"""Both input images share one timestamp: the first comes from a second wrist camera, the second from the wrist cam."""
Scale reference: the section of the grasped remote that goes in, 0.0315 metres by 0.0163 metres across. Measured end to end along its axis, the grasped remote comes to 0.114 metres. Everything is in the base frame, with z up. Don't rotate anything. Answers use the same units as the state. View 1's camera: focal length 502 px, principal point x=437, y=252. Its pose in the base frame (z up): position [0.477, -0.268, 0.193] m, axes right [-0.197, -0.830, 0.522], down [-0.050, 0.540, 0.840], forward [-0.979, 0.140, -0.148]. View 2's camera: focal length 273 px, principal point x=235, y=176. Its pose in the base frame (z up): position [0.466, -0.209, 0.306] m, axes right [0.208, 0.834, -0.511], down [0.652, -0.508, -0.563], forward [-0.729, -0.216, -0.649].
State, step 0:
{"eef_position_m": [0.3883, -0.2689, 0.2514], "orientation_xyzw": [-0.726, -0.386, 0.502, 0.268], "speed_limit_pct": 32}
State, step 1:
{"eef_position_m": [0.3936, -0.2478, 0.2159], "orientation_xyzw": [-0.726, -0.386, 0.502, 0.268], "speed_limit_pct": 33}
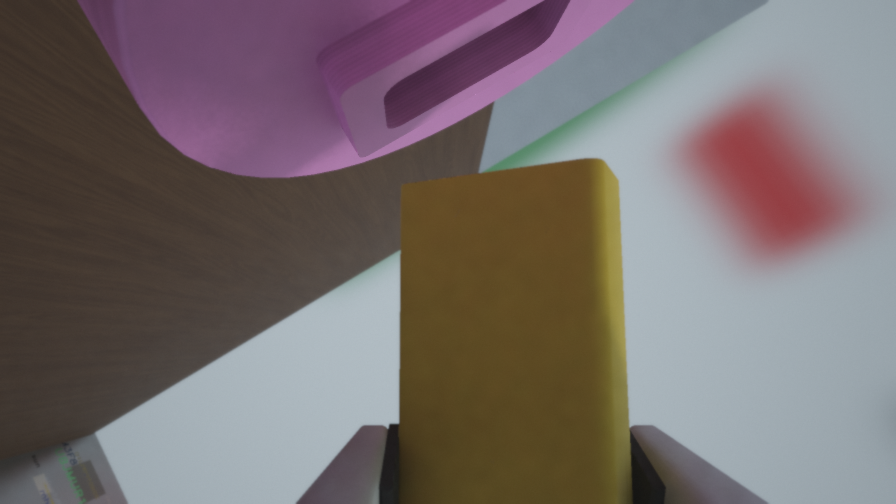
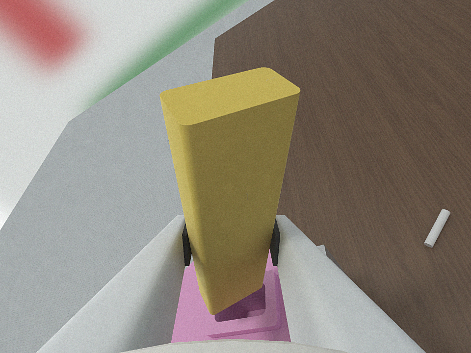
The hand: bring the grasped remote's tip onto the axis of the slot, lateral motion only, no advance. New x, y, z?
[0.3918, -0.2537, 0.2159]
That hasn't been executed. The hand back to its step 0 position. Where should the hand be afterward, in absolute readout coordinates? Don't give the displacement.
[0.3883, -0.2689, 0.2514]
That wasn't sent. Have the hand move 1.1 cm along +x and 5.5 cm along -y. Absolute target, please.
[0.4046, -0.3028, 0.2159]
